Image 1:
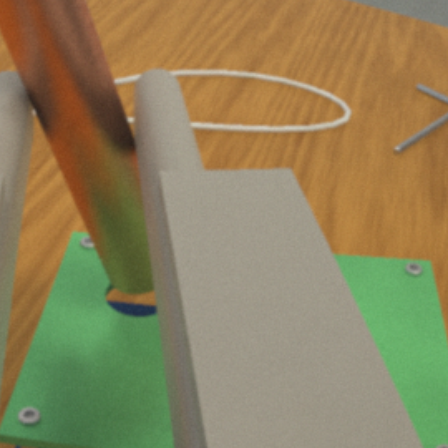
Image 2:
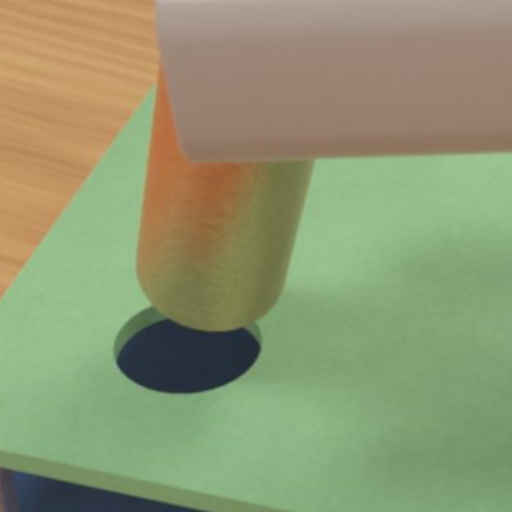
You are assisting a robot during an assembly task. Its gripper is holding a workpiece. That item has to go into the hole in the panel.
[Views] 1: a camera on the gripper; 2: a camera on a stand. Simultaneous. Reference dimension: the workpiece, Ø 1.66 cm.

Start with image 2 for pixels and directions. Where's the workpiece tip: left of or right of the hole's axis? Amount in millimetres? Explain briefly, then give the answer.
Tip at x=211, y=267, hole at x=187, y=344
Gap along the axis ≈ 11.3 mm
Pushed straight in, it lands at x=218, y=345
Its miss has a component of 30.0 px right
Scale that way ≈ 8.83 px/mm
Offset = 30.0 / 8.83 = 3.4 mm
=> Right, 3.4 mm
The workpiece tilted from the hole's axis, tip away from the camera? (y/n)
Yes
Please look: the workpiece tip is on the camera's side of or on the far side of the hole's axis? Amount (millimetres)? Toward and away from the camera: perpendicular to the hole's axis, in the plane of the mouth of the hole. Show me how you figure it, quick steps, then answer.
Image 2: tip at x=211, y=267, hole at x=187, y=344
Image 1: tip at x=141, y=266, hole at x=139, y=294
Let g be the gap along the axis, d the offset away from image 2's camera, and s the offset to the right in image 2
s ≈ 3.4 mm
In image 2 it looks 8.2 mm out along the axis: 0.76 g + 0.65 d - 0.01 s = 8.2
In image 1 it looks 0.4 mm across the axis (right is positive): 0.96 d + 0.29 s = 0.4
Solving: g = 11.4 mm, d = -0.6 mm
=> Camera's side, 0.6 mm
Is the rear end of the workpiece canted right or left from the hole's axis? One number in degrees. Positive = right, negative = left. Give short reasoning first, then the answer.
Tip at x=211, y=267
10 mm back along its center line: x=220, y=214
If it were straight, that would be at x=204, y=193
The difference has a component of 14.0 px right
At about 9.49 px/mm, that's 14.0 / 9.49 = 1.5 mm
Its rear end leans asin(1.5 / 10) = 9° that way, so its tip points left
=> 9
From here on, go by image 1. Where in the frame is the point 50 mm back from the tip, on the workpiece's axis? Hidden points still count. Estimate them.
x=79, y=108
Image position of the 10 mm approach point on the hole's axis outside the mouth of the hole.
x=140, y=262
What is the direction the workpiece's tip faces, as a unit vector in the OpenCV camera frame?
[0.27, 0.74, 0.61]
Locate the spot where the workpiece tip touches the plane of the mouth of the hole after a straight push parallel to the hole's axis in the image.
x=140, y=303
